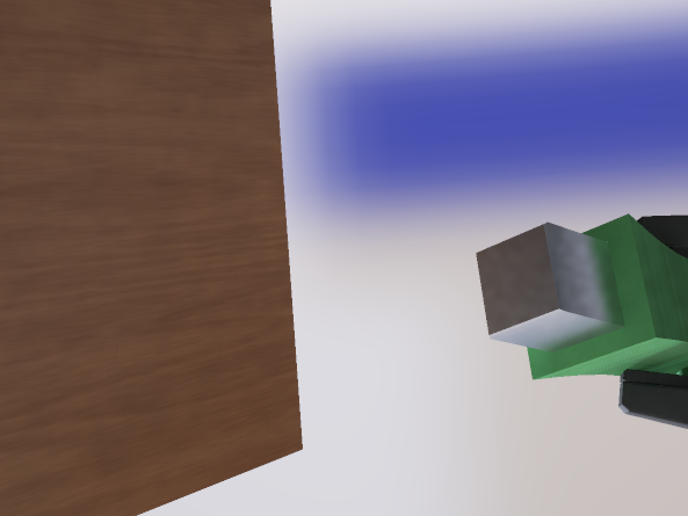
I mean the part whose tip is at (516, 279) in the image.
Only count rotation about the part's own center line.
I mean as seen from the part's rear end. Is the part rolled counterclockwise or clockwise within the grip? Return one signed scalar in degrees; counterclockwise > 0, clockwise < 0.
-18
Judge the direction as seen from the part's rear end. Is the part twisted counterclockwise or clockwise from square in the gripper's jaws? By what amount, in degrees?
Clockwise, 18°
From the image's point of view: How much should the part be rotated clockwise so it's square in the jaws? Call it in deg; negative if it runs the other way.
18
